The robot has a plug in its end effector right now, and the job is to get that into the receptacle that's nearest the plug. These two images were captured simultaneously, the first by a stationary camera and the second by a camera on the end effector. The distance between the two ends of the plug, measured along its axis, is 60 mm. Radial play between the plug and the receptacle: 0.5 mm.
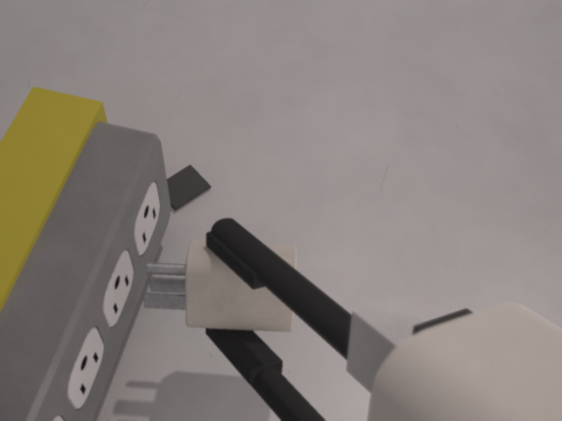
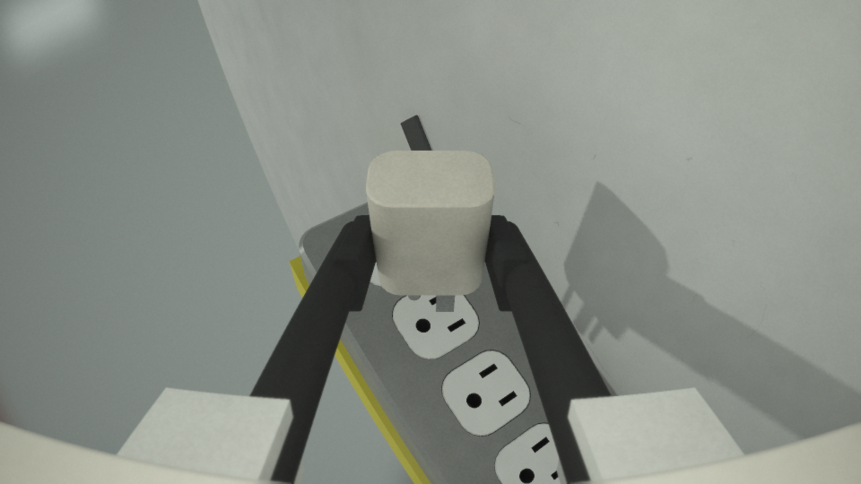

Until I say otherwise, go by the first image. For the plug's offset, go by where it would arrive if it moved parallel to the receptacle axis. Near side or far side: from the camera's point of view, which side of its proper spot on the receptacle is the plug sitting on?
Far side

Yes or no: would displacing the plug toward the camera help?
Yes

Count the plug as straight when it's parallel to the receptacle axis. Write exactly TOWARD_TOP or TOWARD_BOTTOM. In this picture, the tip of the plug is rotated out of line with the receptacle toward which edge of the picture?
TOWARD_BOTTOM

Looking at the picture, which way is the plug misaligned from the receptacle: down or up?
Up

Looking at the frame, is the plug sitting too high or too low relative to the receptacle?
Too high

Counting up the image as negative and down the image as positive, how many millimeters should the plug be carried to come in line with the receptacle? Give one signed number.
+6 mm

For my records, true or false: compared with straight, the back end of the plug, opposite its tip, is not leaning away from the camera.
False

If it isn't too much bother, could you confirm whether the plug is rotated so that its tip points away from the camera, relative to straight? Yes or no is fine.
No
